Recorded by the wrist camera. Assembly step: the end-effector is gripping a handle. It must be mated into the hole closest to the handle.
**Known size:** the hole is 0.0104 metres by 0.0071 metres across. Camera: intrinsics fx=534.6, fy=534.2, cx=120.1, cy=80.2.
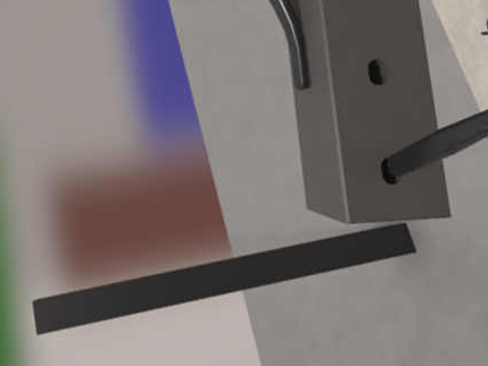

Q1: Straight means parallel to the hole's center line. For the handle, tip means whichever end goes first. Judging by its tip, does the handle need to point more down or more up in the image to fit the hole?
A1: up
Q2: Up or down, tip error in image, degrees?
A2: Down 11°
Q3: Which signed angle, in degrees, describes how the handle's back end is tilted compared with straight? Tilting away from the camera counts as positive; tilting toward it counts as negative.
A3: -5°
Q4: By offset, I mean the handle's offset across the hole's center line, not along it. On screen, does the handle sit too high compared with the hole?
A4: Yes
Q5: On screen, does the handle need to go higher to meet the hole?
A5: No
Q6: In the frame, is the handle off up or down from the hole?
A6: up
